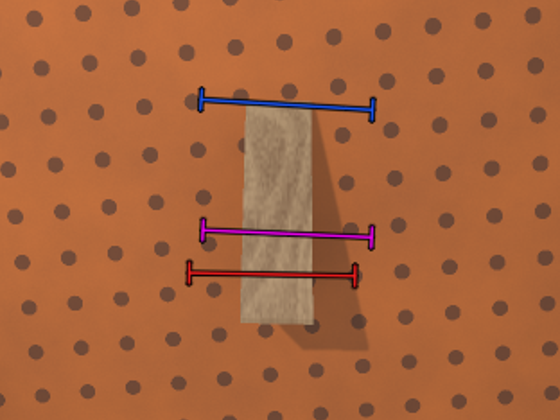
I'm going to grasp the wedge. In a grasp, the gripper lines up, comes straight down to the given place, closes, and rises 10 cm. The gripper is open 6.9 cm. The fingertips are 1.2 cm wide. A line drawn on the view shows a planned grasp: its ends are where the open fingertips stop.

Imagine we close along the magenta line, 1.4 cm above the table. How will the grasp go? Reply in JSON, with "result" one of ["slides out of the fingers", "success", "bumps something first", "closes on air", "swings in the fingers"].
{"result": "success"}
